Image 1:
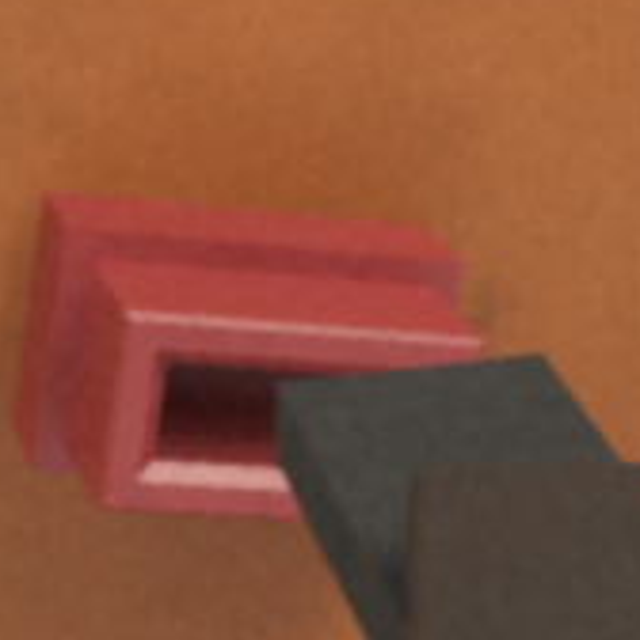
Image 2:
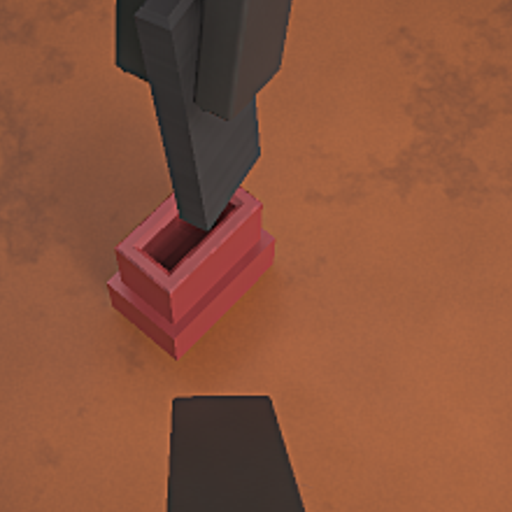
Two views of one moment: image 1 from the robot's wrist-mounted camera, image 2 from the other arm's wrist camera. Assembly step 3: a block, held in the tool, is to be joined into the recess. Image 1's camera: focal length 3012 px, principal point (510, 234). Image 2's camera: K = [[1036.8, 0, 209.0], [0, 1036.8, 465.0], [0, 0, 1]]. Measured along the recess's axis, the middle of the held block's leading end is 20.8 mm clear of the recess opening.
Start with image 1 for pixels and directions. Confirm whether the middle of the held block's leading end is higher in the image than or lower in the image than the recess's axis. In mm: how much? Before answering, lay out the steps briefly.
Tip at (406, 402), recess at (294, 425)
Gap along the axis ≈ 20.8 mm
Pushed straight in, it lands at (322, 303)
Its miss has a component of 119.5 px up in the image
Scale that way ≈ 14.63 px/mm
Offset = 119.5 / 14.63 = 8.2 mm
So: higher, 8.2 mm
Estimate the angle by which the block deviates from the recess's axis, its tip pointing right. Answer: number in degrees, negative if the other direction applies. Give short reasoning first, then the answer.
Tip at (406, 402)
10 mm back along its center line: (452, 475)
If it were straight, that would be at (454, 457)
The difference has a component of 1.6 px left
At about 17.56 px/mm, that's 1.6 / 17.56 = 0.1 mm
Its rear end leans asin(0.1 / 10) = 1° that way, so its tip points right
So: 1
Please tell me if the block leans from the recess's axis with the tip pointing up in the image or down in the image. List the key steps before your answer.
Tip at (406, 402)
10 mm back along its center line: (452, 475)
If it were straight, that would be at (454, 457)
The difference has a component of 18.2 px down in the image
At about 17.02 px/mm, that's 18.2 / 17.02 = 1.1 mm
Its rear end leans asin(1.1 / 10) = 6° that way, so its tip points up in the image
So: up
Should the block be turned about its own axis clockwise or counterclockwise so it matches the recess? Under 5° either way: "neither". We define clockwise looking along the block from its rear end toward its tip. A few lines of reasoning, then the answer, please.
Across its tip, its midline runs from (287, 416) to (523, 388)
Matched to the recess, that would run from (289, 394) to (520, 409)
So it's rolled about 11° counterclockwise
So: clockwise
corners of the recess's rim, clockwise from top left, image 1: (170, 366), (430, 385), (414, 482), (155, 466)
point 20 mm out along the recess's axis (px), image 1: (372, 532)
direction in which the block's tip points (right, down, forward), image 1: [-0.28, -0.36, 0.89]
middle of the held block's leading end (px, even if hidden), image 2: (221, 189)
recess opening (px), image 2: (188, 224)
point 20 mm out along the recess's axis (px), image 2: (184, 159)
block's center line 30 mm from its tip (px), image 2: (199, 49)
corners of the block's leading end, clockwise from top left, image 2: (234, 152), (253, 160), (206, 228), (187, 219)
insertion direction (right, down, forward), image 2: [0.02, 0.29, 0.96]
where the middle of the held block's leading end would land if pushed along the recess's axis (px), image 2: (221, 255)
